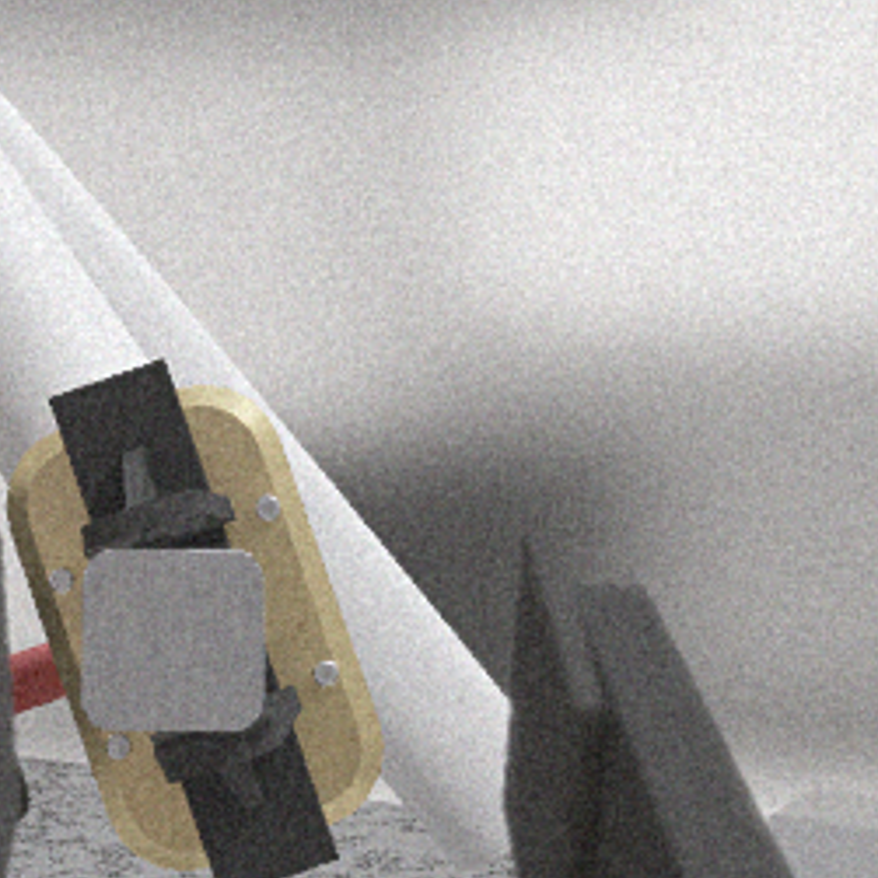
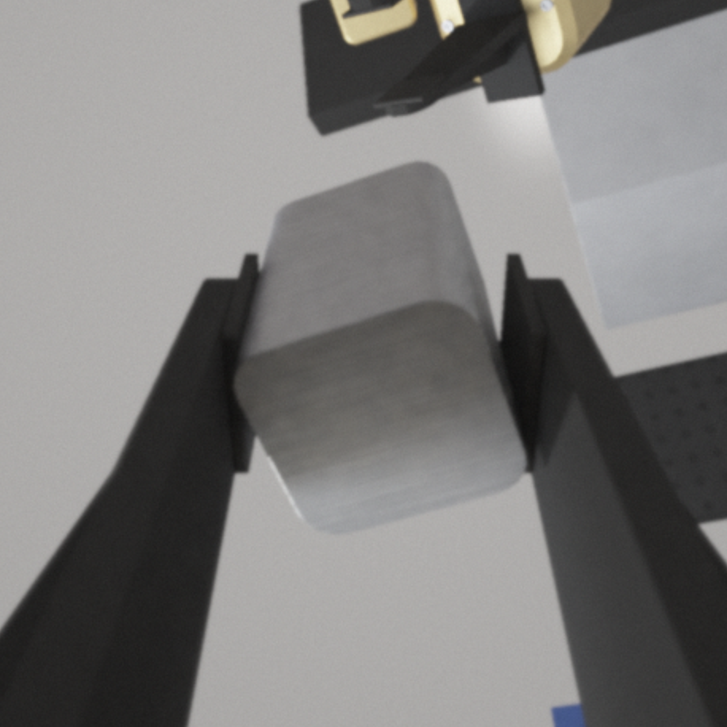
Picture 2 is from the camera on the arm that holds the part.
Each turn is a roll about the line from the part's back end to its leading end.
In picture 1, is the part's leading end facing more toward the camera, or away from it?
Toward
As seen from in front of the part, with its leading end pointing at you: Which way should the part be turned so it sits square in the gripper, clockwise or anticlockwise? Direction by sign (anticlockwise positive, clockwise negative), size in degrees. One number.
20
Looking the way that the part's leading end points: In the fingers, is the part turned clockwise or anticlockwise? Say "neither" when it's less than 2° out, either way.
Anticlockwise
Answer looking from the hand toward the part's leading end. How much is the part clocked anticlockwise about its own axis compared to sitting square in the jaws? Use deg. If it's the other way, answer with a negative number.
20
